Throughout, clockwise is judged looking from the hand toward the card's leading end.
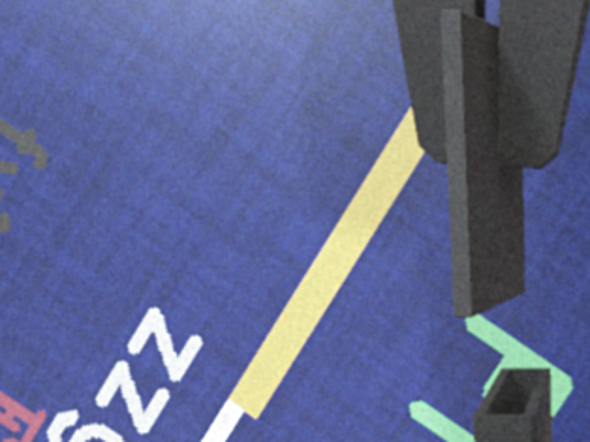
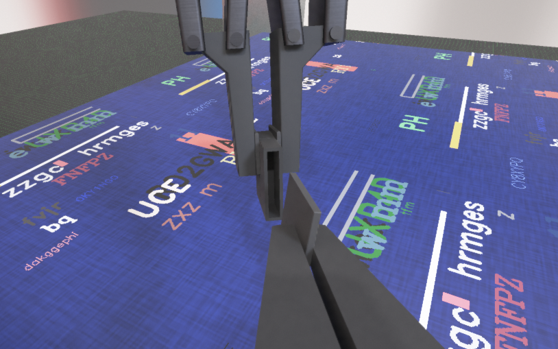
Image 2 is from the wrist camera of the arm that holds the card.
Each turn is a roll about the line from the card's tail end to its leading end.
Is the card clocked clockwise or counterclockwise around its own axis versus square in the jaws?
clockwise
